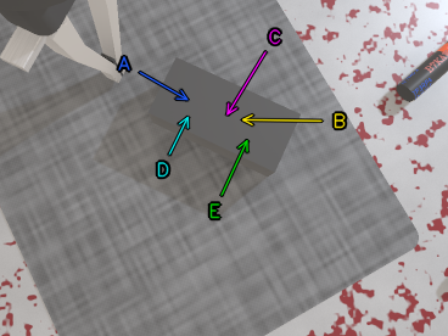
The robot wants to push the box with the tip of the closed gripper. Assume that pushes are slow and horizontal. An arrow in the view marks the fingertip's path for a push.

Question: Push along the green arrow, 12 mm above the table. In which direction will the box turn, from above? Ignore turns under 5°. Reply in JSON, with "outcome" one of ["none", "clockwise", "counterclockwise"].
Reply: {"outcome": "counterclockwise"}
